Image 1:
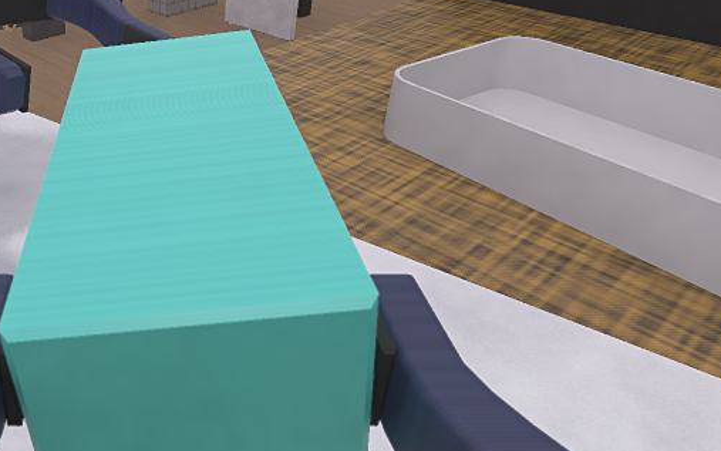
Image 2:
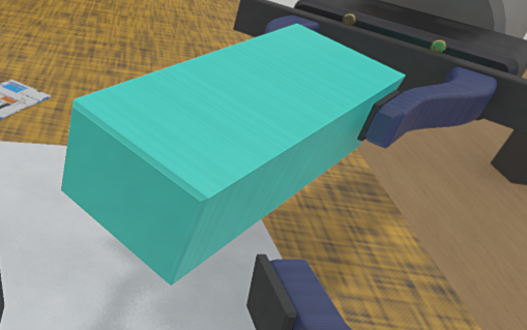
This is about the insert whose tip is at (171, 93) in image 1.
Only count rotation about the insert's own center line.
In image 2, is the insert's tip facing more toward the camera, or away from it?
Toward
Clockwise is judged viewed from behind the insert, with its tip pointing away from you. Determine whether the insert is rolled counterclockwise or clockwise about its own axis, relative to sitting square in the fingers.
Counterclockwise
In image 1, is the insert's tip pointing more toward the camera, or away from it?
Away
